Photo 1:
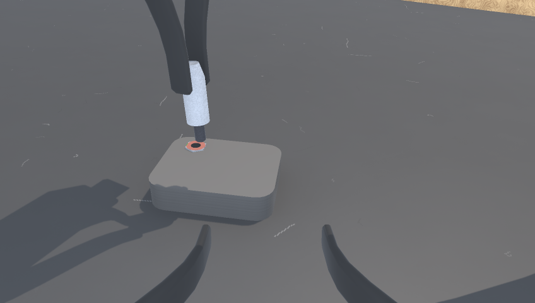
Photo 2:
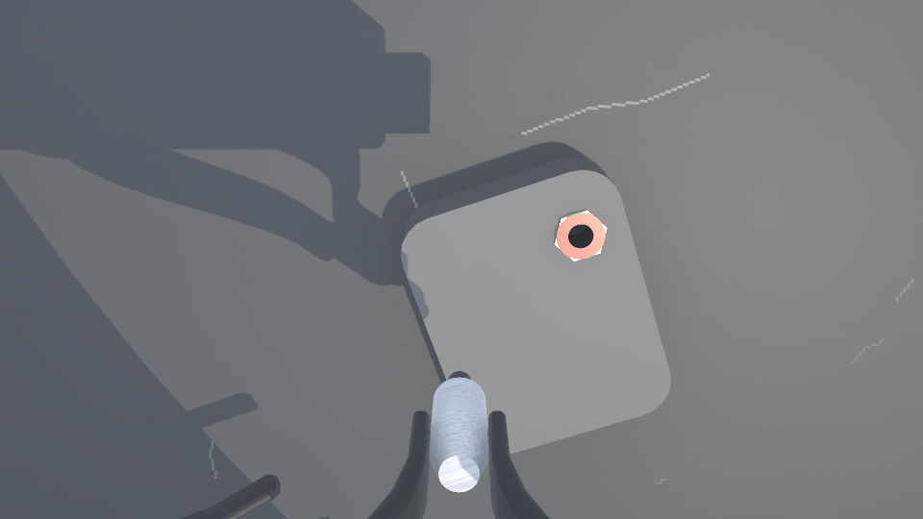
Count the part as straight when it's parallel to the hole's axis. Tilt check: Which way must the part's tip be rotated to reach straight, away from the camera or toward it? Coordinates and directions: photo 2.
The tip must be rotated 4° toward the camera.
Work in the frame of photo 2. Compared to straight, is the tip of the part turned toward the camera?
No
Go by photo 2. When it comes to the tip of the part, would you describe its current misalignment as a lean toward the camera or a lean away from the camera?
Away
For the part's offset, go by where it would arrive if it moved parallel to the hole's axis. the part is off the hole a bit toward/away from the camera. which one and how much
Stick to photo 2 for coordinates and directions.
away, 19.6 mm
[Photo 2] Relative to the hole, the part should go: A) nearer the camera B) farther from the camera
A
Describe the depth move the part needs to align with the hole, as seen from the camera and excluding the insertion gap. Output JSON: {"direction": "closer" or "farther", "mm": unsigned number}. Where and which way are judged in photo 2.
{"direction": "closer", "mm": 19.6}
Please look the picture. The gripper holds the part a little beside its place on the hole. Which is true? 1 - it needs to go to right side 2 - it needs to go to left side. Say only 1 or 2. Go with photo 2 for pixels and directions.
1
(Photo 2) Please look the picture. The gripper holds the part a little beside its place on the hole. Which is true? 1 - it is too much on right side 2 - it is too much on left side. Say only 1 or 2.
2
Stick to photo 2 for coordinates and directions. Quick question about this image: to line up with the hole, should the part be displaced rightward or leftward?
It should be displaced rightward.
